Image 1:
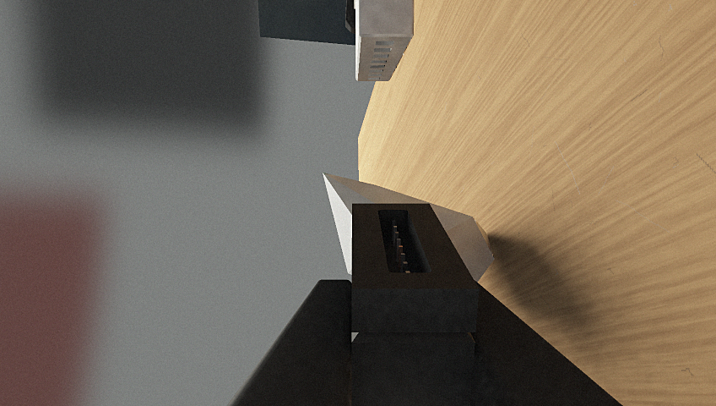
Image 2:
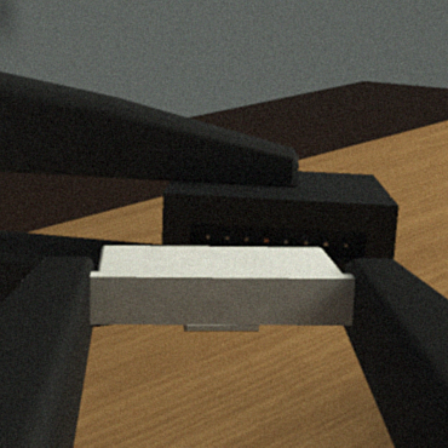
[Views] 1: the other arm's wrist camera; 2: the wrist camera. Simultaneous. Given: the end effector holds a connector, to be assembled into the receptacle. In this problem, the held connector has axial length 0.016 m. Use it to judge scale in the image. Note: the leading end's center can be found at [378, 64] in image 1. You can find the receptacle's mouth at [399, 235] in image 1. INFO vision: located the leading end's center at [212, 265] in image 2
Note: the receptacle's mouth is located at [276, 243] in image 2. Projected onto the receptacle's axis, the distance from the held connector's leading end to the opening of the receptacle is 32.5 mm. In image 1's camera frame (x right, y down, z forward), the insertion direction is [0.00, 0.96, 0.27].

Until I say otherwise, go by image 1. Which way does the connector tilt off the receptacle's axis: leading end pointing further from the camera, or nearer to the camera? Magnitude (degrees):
9 degrees nearer
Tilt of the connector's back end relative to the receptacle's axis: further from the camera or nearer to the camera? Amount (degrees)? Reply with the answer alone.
9 degrees further
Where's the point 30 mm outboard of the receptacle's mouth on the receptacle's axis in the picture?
[404, 79]
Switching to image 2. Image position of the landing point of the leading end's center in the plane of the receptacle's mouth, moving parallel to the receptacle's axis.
[222, 215]
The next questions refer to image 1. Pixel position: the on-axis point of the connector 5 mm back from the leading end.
[378, 31]
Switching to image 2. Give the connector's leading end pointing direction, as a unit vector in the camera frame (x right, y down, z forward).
[-0.05, -0.18, 0.98]
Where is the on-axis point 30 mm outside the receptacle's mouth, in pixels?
[281, 295]
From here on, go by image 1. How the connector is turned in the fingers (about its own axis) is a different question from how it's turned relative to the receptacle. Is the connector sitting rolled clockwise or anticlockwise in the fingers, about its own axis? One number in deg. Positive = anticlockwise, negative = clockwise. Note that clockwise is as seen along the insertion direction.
-1
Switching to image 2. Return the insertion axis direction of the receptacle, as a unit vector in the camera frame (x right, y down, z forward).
[0.11, -0.18, 0.98]
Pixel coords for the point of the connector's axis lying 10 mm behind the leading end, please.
[218, 287]
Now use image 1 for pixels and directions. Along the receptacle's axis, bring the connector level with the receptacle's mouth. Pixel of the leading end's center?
[375, 257]
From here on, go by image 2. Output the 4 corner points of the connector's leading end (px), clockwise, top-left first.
[102, 245], [322, 247], [319, 285], [101, 283]
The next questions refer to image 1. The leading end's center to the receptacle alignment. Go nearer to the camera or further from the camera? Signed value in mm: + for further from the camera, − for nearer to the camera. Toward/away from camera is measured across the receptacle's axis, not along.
12
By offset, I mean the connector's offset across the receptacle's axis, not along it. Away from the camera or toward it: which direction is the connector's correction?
Away from the camera.
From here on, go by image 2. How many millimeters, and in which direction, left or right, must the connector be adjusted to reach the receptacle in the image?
12 mm, right
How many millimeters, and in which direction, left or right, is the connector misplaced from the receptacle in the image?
12 mm, left
